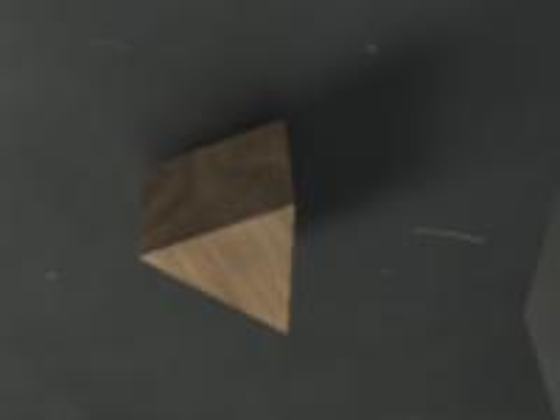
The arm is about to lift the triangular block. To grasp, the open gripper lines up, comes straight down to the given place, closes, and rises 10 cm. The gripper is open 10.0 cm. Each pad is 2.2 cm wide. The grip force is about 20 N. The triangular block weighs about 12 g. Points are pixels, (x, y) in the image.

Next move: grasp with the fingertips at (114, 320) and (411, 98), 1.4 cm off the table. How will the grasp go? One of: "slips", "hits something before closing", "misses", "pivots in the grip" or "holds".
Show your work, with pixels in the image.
Way in: clear.
The fingers overlap it by 1.2 cm from their tips.
Width at the pads: 3.4 cm
Once gripped, the pads press on it head-on.
Weight: about 12 g
Center of mass: (237, 221), 0.4 cm horizontally from the middle of where it's gripped
The pads can hold that.
Answer: holds
